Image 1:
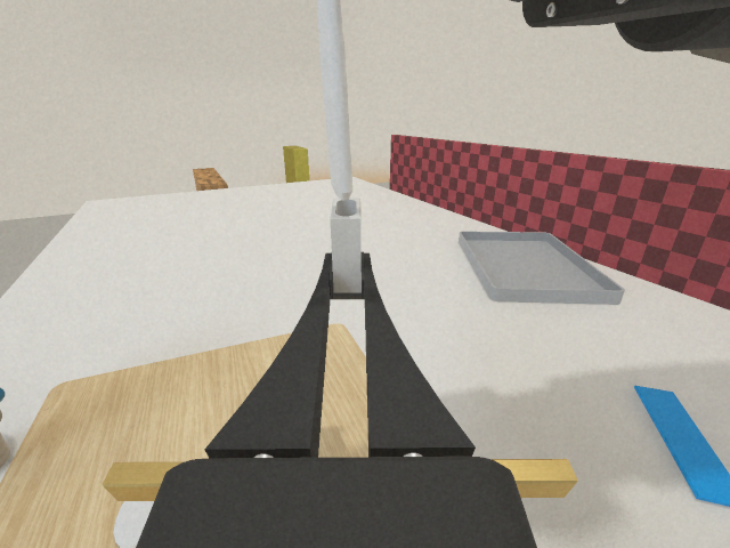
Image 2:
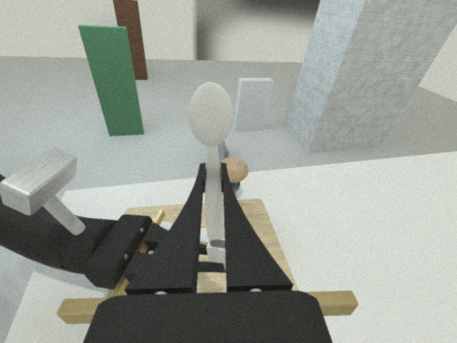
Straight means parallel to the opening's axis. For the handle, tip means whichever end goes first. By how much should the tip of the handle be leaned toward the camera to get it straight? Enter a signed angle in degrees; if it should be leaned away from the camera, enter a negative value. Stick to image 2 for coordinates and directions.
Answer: -2°

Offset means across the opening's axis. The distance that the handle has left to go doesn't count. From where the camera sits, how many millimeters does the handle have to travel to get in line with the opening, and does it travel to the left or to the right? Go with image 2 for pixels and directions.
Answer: 3 mm, to the right

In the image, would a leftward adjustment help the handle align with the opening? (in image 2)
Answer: No

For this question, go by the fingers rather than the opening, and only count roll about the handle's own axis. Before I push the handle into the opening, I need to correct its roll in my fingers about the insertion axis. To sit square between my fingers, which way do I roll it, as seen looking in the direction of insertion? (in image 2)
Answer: Clockwise

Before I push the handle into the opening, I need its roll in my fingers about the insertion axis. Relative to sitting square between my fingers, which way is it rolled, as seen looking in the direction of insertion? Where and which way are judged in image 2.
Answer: Counterclockwise

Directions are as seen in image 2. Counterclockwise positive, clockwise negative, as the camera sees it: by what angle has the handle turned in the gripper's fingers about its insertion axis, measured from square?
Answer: 8°

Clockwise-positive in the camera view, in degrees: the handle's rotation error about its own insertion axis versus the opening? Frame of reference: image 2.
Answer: -22°

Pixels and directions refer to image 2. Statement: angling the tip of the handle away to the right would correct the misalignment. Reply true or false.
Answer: true

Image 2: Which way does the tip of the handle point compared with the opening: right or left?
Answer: Left

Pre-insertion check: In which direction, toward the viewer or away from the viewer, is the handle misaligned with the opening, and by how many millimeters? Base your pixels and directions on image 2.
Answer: Away from the viewer, 2 mm

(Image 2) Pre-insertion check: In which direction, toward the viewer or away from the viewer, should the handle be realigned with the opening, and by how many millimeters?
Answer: Toward the viewer, 2 mm

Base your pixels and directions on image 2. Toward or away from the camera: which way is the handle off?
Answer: Away from the camera
